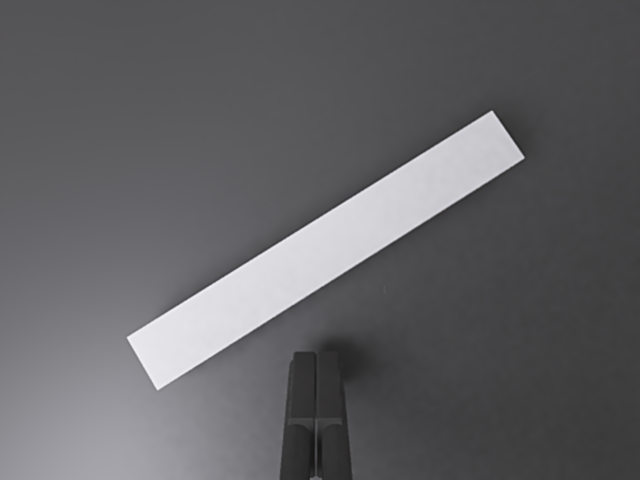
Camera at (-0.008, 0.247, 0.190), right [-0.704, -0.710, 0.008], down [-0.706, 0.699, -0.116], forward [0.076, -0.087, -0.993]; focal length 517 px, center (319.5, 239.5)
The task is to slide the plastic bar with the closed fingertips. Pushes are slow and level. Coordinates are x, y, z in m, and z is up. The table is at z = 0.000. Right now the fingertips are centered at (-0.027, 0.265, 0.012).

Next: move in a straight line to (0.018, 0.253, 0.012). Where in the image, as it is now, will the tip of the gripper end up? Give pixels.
(251, 258)

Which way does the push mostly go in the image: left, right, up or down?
up

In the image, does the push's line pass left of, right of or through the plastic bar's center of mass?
Left of it

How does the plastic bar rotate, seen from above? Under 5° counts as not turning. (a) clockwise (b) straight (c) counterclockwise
a
